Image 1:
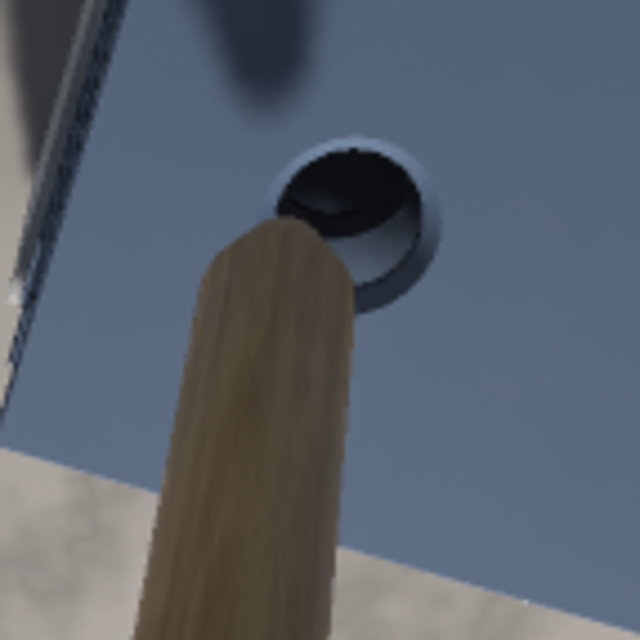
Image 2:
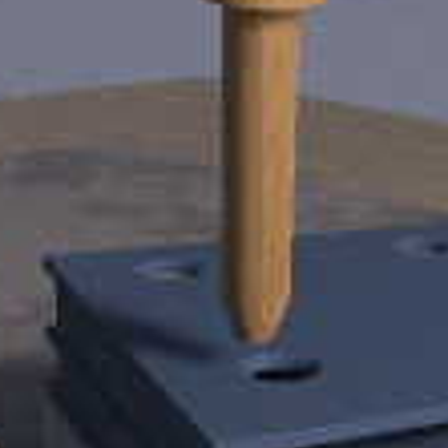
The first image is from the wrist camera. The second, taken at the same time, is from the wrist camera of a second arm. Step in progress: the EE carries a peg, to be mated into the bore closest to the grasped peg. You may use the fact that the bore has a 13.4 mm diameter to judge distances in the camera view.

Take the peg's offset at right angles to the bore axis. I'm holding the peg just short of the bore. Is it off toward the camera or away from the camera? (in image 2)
It's off toward the camera.

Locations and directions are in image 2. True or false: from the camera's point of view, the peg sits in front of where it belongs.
True

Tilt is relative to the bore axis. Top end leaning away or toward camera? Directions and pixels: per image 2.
toward

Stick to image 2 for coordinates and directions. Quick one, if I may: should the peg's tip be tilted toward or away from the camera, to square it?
Toward

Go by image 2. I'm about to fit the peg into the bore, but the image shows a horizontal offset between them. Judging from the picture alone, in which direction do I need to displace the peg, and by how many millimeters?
Right, 5 mm.

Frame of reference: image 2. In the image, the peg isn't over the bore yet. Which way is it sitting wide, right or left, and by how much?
Left, 5 mm

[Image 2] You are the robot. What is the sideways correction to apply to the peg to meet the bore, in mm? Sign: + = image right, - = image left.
+5 mm
